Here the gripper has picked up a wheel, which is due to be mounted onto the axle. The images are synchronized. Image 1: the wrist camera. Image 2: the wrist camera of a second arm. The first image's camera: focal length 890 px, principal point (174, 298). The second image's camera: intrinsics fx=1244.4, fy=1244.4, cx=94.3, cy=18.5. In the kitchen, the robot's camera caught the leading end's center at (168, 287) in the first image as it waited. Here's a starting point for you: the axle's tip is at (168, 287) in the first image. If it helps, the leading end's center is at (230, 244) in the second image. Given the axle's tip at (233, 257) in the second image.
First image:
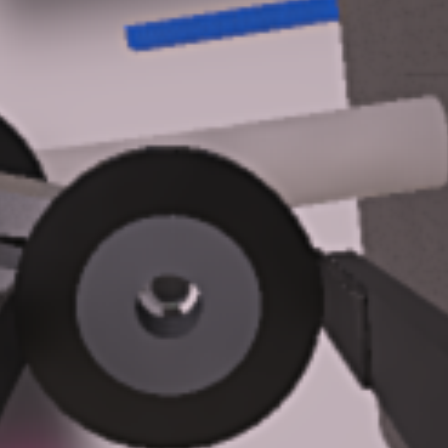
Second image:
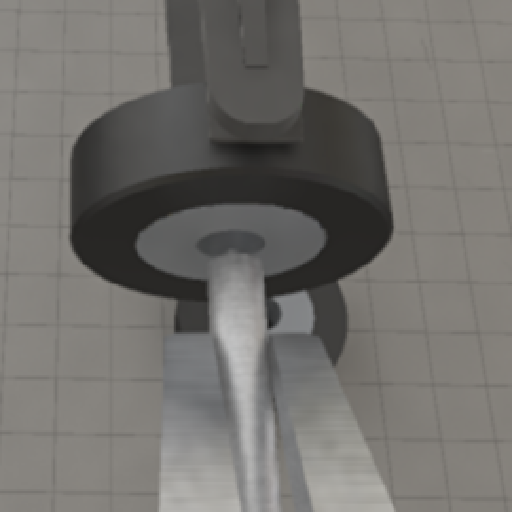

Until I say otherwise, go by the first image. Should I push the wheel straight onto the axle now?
Yes. It's lined up and straight, so slide it straight on.
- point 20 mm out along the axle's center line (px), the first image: (169, 317)
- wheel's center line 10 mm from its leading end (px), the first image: (168, 302)
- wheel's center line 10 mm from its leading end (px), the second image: (226, 180)
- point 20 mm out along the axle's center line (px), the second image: (225, 131)
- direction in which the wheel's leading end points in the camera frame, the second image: [0.00, 0.83, -0.55]
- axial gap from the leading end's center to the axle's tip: 2 mm
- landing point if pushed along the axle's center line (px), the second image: (231, 257)
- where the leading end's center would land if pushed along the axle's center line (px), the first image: (168, 285)
